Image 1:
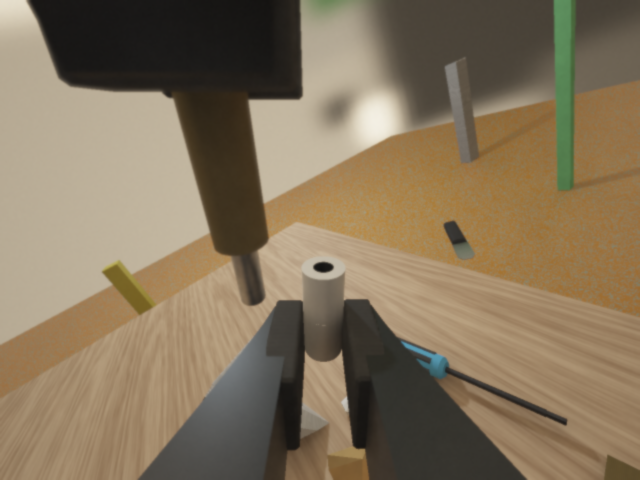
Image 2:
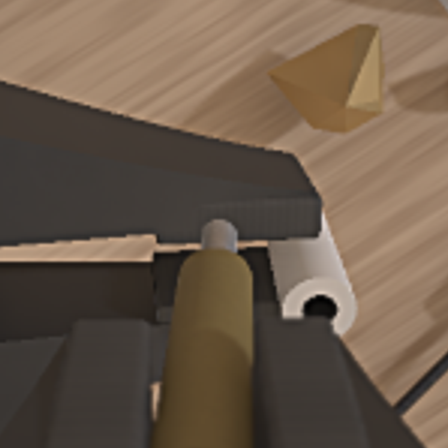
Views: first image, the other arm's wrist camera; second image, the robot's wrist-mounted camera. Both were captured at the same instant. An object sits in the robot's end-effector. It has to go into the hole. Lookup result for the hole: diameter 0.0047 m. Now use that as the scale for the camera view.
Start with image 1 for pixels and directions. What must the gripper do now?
Swing the object's rear end 4° to the far side, pivoting on its leading end. Move the object 13.6 mm right and 11.7 mm to the far side. Then push it straight in.
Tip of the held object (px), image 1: (253, 297)
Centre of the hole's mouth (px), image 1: (323, 267)
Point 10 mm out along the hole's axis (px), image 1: (323, 225)
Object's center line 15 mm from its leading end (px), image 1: (237, 217)
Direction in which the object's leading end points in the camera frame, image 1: [0.03, 0.87, 0.50]
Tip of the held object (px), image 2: (219, 234)
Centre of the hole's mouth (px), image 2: (319, 310)
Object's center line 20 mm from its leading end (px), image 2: (211, 326)
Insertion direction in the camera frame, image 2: [-0.01, -0.34, 0.94]
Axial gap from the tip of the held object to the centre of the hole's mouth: 2.2 mm
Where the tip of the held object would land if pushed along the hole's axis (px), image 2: (218, 225)
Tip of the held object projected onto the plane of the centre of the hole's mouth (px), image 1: (255, 308)

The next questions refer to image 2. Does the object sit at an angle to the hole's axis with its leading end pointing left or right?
Right

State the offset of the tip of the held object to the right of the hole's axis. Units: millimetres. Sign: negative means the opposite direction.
-10.3

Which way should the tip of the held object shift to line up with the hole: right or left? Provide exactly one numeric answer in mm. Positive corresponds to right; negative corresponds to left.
10.3
